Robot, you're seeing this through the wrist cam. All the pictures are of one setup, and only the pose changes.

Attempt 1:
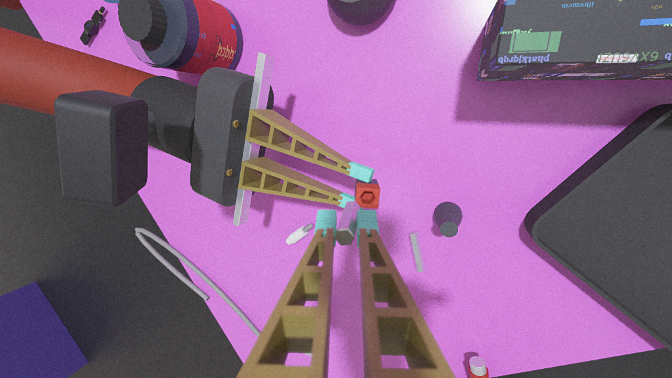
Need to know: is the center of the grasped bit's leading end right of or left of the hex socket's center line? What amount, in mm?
9 mm left

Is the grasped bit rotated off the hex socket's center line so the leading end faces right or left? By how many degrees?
5 deg right

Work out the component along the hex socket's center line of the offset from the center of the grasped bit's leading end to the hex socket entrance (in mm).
27

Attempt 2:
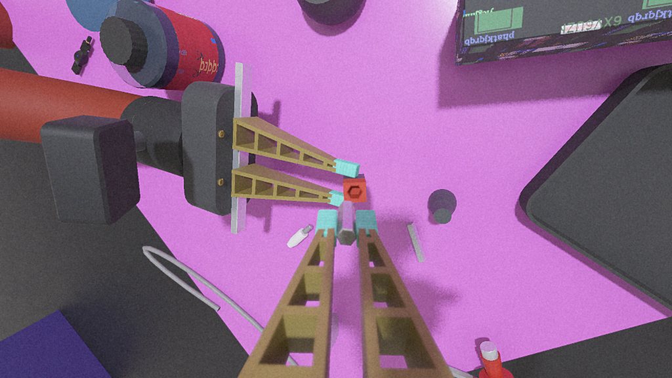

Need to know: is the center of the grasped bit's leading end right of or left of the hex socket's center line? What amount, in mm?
5 mm left

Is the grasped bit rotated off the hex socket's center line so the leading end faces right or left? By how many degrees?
0 deg

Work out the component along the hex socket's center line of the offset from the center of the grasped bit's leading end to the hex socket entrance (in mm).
29

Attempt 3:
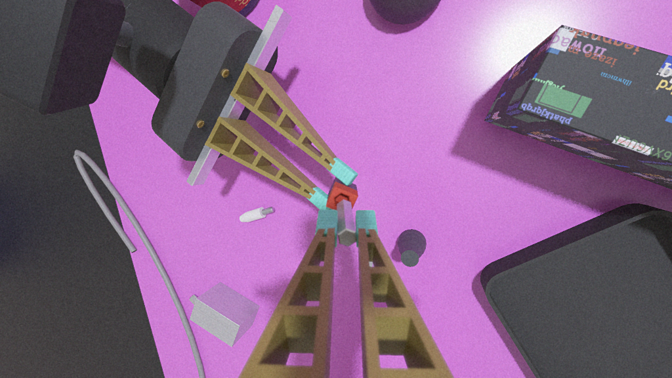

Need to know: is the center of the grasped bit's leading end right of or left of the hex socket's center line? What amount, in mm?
1 mm right

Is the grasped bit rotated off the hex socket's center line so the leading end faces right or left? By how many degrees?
2 deg left

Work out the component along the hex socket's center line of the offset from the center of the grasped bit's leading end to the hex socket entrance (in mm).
11

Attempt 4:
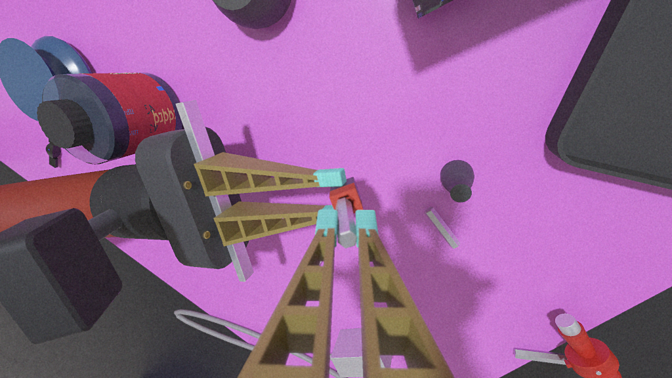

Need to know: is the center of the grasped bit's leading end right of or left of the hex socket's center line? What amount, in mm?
1 mm left

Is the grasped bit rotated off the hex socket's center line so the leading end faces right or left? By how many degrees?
3 deg left

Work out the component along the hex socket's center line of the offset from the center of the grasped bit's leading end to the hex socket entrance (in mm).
0

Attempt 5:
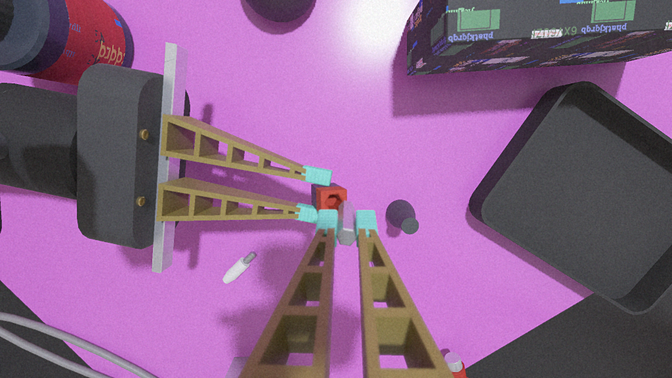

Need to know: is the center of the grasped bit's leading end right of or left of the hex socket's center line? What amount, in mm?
5 mm right

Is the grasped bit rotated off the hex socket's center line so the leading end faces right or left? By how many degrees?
18 deg right

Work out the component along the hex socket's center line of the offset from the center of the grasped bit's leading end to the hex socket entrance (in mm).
4
